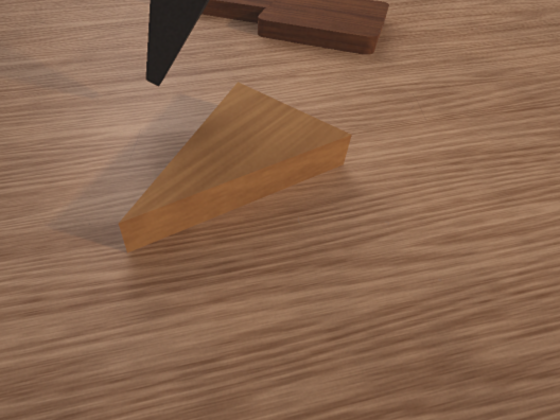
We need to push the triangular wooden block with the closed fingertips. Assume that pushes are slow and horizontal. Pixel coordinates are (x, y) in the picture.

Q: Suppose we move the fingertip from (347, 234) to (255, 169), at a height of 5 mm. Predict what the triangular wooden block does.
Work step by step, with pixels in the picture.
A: In the picture, it goes mostly left.
The center of mass is at (243, 152). Projected to the push's height, it's at (243, 160).
The push's line passes through the center of mass.
Pushing left, through the center of mass, slides it with almost no turn.
Answer: It slides along with almost no turn.
